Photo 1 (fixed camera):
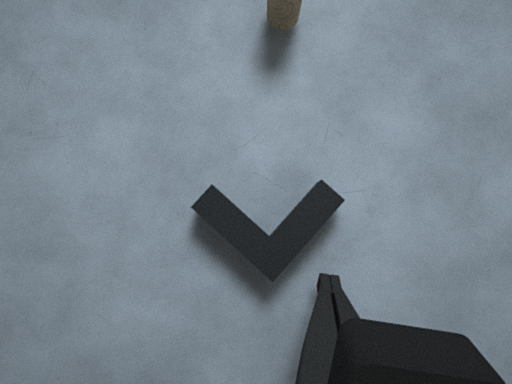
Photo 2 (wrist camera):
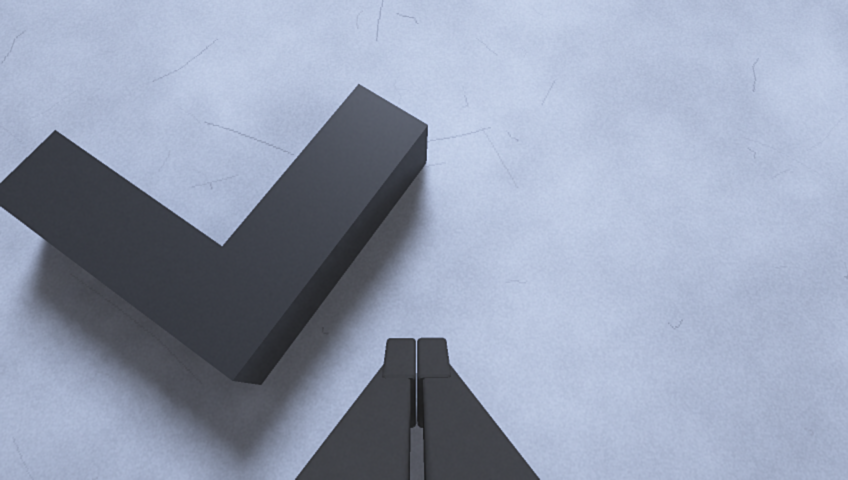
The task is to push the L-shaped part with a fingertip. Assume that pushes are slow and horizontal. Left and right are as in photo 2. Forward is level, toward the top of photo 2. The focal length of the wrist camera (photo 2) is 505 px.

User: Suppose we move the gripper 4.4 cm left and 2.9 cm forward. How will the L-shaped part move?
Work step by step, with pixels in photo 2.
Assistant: The push goes from (416, 360) to (252, 249).
In photo 2, it goes mostly left.
The center of mass is at (234, 233).
The push's line passes through the center of mass.
Pushing left, through the center of mass, slides it with almost no turn.
Answer: It slides along with almost no turn.
